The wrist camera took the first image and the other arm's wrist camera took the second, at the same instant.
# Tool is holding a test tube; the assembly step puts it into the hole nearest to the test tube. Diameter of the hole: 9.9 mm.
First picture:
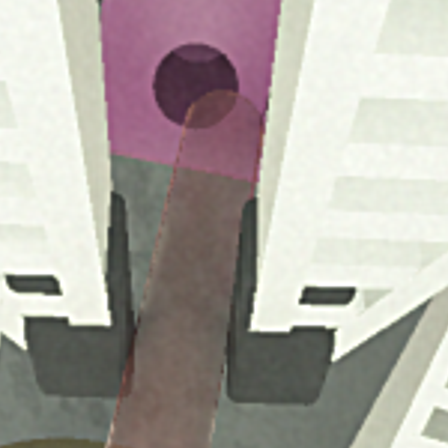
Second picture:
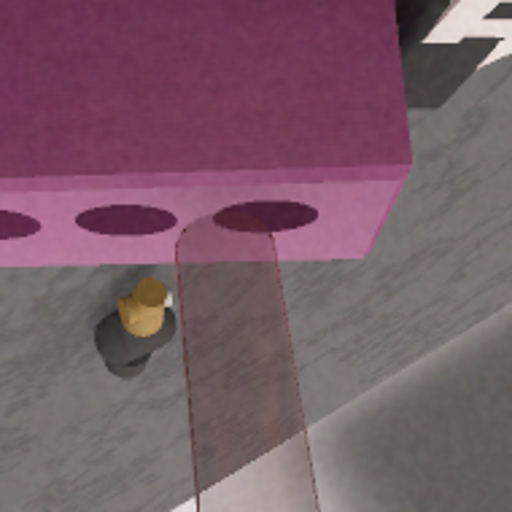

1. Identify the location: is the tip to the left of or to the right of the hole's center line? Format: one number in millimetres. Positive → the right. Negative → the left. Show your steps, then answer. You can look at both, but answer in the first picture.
Tip at (226, 121), hole at (195, 87)
Gap along the axis ≈ 2.7 mm
Pushed straight in, it lands at (225, 113)
Its miss has a component of 30.1 px to the right
Scale that way ≈ 8.63 px/mm
Offset = 30.1 / 8.63 = 3.5 mm
Final answer: 3.5
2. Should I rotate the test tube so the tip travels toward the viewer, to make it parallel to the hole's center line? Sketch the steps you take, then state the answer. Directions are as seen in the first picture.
Tip at (226, 121)
30 mm back along its center line: (186, 312)
If it were straight, that would be at (229, 235)
The difference has a component of 85.0 px away from the viewer
At about 9.42 px/mm, that's 85.0 / 9.42 = 9.0 mm
Its tail end leans asin(9.0 / 30) = 17° that way, so its tip points toward the viewer
Final answer: no
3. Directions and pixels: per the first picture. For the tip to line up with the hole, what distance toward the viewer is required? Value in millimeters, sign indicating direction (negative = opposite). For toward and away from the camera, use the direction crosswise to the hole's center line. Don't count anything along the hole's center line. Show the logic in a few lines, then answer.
The first picture: tip at (226, 121), hole at (195, 87)
The second picture: tip at (223, 238), hole at (265, 217)
Let g be the gap along the axis, d the offset away from the first picture's camera, and s the offset to the right in the first picture
s ≈ 3.5 mm
In the first picture it looks 3.6 mm out along the axis: 0.31 g + 0.95 d - 0.04 s = 3.6
In the second picture it looks 1.8 mm out along the axis: 0.95 g - 0.3 d + 0.05 s = 1.8
Solving: g = 2.7 mm, d = 3.1 mm
Final answer: 3.1
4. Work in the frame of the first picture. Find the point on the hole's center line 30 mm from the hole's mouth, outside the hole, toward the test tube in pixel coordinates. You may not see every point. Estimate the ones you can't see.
(191, 192)
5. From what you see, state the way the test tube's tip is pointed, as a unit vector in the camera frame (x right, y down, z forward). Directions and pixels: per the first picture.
[0.14, -0.80, 0.58]
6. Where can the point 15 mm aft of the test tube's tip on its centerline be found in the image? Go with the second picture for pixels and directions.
(242, 387)
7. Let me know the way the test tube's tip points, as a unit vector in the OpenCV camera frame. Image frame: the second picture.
[-0.03, -0.76, 0.65]
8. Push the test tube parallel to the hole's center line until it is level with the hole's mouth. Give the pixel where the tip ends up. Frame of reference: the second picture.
(222, 211)
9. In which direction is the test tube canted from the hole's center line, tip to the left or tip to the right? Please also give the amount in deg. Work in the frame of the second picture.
left, 5°
